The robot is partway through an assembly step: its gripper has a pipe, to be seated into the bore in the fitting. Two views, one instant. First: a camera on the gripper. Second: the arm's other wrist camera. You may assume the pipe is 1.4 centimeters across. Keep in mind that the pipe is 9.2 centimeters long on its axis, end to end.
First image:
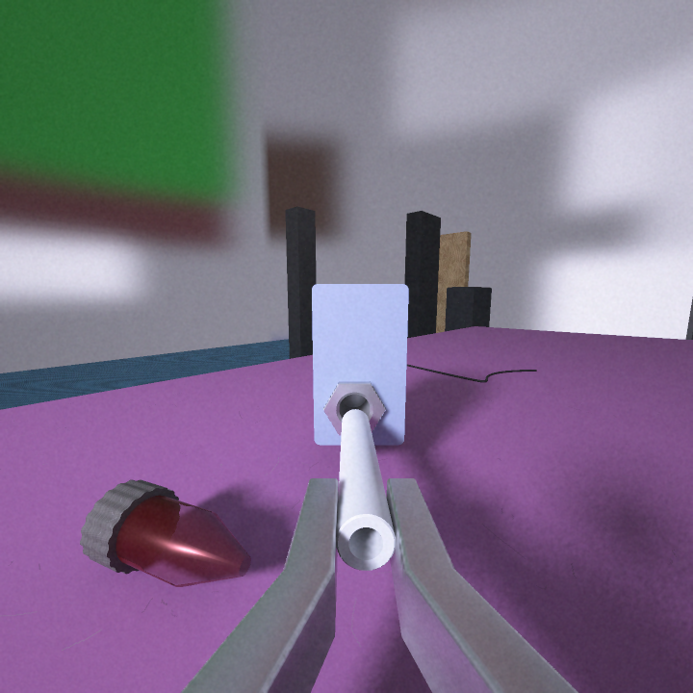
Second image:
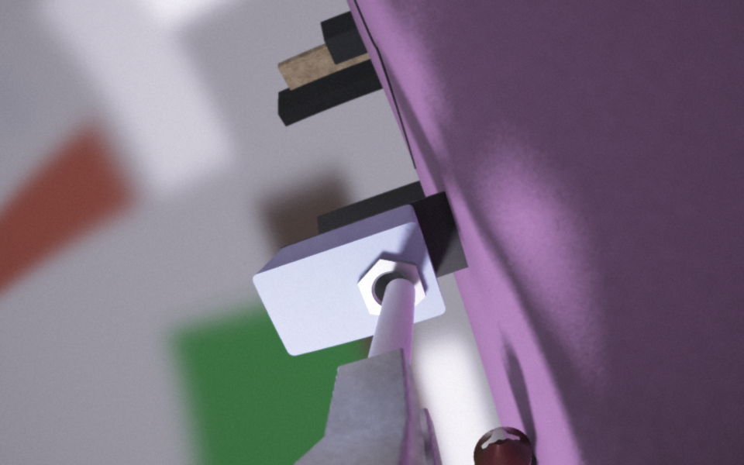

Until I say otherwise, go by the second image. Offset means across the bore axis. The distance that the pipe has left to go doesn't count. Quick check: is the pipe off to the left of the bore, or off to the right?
It's off to the right.
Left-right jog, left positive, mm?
4 mm
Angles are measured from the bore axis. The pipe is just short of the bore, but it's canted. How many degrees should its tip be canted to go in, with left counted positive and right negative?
+4°
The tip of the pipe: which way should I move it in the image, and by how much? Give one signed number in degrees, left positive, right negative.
4°
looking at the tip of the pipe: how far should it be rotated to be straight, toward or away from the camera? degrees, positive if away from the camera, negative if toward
+2°
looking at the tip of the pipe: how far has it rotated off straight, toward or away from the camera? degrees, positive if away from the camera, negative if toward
-2°
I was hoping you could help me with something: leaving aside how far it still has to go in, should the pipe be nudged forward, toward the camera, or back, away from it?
back
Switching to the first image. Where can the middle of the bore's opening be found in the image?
(354, 410)
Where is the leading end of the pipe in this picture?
(355, 422)
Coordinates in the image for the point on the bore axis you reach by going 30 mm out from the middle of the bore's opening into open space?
(356, 433)
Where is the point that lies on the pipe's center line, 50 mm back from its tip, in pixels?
(359, 465)
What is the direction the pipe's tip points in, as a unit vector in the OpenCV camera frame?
[0.00, -0.07, 1.00]
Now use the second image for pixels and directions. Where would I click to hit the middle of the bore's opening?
(391, 290)
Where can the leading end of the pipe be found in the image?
(400, 292)
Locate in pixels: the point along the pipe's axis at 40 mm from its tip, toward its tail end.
(392, 339)
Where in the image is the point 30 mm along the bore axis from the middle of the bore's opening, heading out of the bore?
(390, 319)
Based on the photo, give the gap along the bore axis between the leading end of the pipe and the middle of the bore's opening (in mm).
6 mm
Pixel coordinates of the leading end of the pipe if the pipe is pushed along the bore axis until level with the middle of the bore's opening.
(400, 287)
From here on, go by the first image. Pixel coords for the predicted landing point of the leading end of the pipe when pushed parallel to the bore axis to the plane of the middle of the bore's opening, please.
(355, 417)
